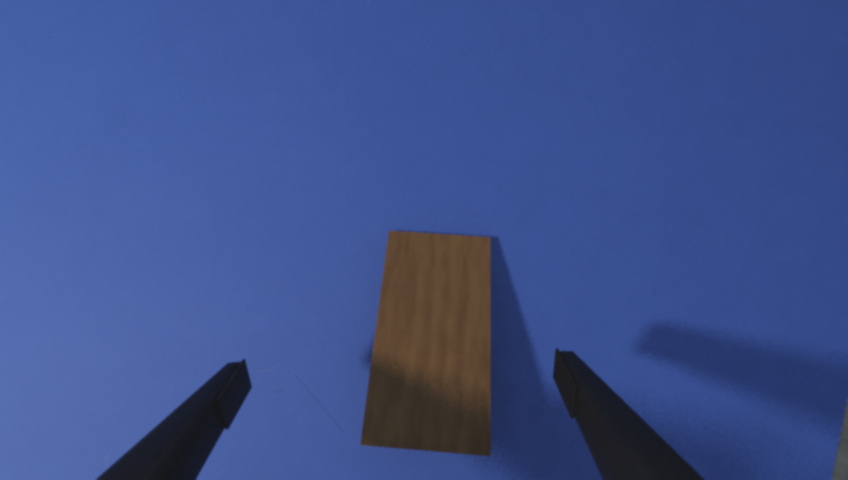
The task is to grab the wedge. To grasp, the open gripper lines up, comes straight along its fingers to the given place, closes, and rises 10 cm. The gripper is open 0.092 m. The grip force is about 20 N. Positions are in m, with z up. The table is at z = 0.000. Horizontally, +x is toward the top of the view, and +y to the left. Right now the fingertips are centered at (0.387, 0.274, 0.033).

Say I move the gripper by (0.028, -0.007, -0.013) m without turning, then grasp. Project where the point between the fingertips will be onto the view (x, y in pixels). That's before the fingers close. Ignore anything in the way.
(425, 280)

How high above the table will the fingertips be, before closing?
0.020 m

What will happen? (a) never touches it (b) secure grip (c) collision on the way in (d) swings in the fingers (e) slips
a

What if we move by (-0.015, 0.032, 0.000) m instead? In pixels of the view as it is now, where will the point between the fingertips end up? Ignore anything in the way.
(292, 421)

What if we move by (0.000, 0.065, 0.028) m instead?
(116, 376)

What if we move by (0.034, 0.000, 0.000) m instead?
(402, 258)

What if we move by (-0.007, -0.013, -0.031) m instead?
(440, 381)
